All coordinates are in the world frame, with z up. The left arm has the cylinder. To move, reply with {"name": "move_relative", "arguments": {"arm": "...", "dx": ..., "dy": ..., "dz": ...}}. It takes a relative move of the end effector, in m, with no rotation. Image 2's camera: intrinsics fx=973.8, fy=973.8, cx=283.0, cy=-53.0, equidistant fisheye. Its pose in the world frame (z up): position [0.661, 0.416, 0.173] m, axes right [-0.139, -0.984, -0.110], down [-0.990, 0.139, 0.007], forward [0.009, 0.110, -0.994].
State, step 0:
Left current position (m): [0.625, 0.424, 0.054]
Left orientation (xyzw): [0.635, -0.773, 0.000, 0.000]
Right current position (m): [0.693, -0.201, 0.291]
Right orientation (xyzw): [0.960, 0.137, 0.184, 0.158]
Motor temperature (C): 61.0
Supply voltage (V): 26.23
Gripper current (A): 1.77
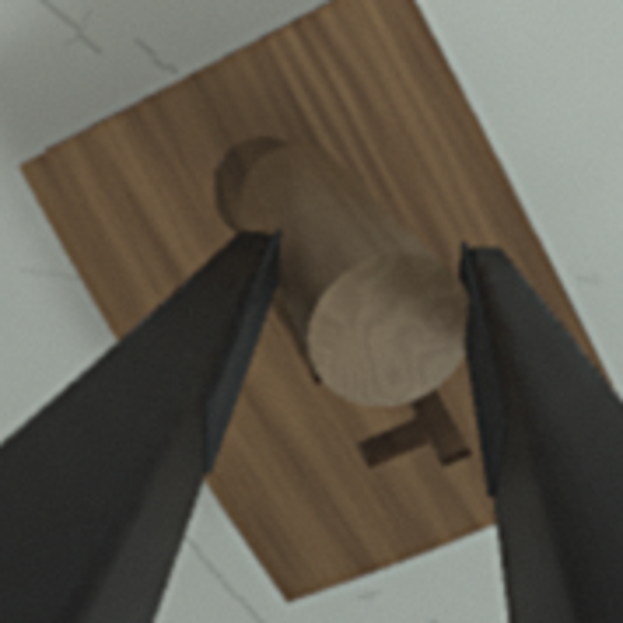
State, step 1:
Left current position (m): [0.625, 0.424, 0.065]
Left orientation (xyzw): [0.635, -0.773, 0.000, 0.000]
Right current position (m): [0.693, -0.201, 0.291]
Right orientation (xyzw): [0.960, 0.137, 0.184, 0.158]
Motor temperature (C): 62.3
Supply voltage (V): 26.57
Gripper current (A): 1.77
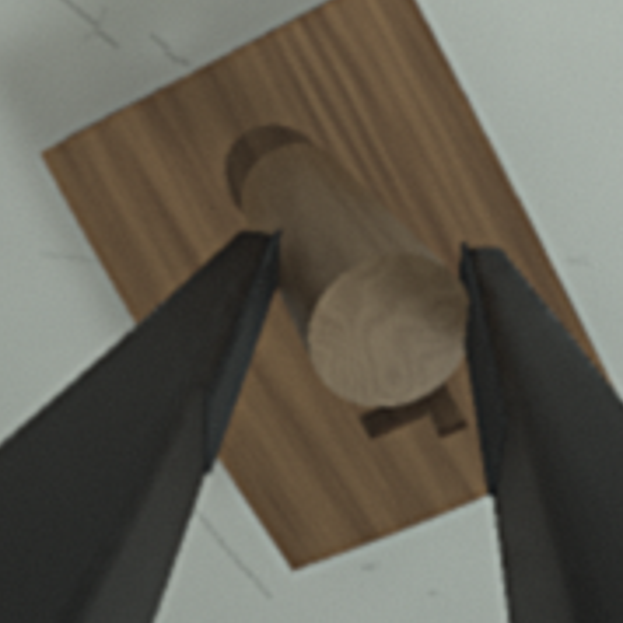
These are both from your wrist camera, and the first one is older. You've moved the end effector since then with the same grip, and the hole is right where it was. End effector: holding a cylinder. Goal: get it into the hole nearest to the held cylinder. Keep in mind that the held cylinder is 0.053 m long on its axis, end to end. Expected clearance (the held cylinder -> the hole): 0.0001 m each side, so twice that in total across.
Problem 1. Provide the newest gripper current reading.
1.77 A
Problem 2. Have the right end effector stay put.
{"name": "move_relative", "arguments": {"arm": "right", "dx": 0.000, "dy": 0.000, "dz": 0.000}}
